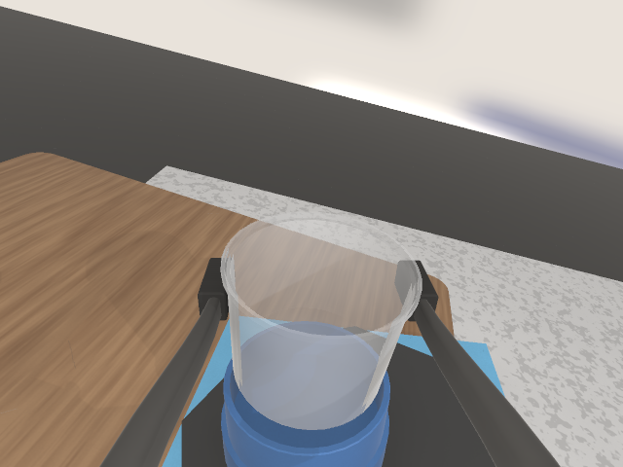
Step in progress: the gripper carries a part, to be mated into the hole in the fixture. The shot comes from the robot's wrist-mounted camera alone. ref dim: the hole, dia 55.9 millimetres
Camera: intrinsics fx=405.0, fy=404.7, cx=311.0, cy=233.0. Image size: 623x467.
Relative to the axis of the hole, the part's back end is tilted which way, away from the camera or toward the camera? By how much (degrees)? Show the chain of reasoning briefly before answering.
If it were straight, the part would be seen about 44° from end-on
It's seen about 40° from end-on
Its back end leans 44 - 40 = 4° toward the camera, so its leading end points away from the camera
=> toward, 4°
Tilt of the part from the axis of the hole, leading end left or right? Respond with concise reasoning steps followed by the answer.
Leading end at (308, 359)
30 mm back along its center line: (317, 297)
If it were straight, that would be at (311, 292)
The difference has a component of 6.3 px right
At about 3.13 px/mm, that's 6.3 / 3.13 = 2.0 mm
Its back end leans asin(2.0 / 30) = 4° that way, so its leading end points left
=> left
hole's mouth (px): (307, 375)
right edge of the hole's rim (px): (383, 379)
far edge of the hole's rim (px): (309, 324)
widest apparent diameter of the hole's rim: 154 px
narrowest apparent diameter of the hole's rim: 123 px
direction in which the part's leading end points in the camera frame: [-0.10, 0.83, 0.55]
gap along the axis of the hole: 7.9 mm
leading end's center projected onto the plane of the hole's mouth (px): (307, 375)
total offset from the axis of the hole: 0.3 mm
